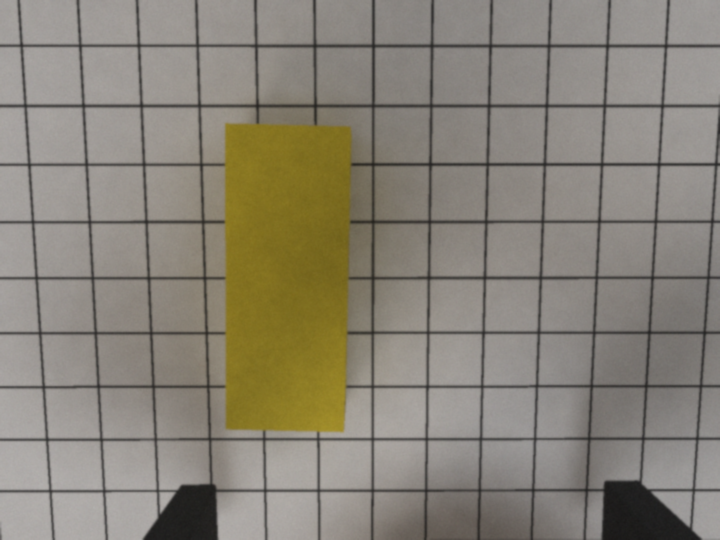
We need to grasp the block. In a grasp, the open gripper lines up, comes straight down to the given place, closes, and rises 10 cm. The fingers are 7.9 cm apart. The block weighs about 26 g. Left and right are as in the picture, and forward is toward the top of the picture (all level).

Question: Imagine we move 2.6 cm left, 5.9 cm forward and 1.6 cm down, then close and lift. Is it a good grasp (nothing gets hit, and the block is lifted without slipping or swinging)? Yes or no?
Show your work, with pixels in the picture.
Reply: Open fingertips: (111, 246) and (469, 243)
Their height above the table: 0.7 cm
Way in: clear.
The fingers overlap it by 1.2 cm from their tips.
Width at the pads: 2.4 cm
Once gripped, the pads press on it head-on.
Weight: about 26 g
Center of mass: (291, 276), 0.6 cm horizontally from the middle of where it's gripped
The pads can hold that.
Answer: Yes

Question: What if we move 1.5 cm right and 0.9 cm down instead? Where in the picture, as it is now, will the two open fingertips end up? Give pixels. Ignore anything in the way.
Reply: (293, 516) and (651, 512)

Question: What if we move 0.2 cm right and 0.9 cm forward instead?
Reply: (229, 495) and (615, 492)

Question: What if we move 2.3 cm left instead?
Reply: (104, 538) and (487, 535)

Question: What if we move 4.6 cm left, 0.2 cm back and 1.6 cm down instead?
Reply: (33, 509) and (374, 506)
